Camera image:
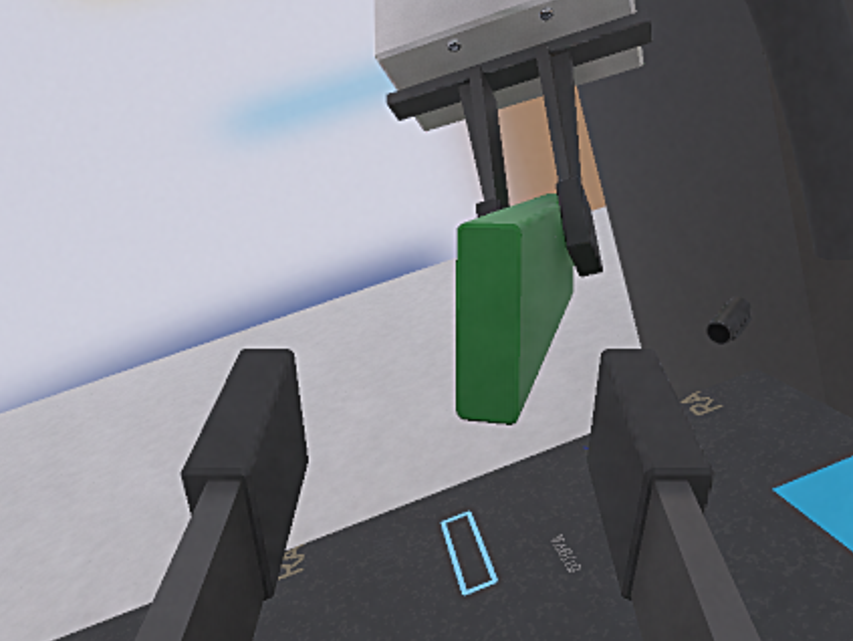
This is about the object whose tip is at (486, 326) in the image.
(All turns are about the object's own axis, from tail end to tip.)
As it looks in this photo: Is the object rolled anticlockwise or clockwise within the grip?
Clockwise
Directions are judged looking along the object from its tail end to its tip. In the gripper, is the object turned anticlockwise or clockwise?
Anticlockwise
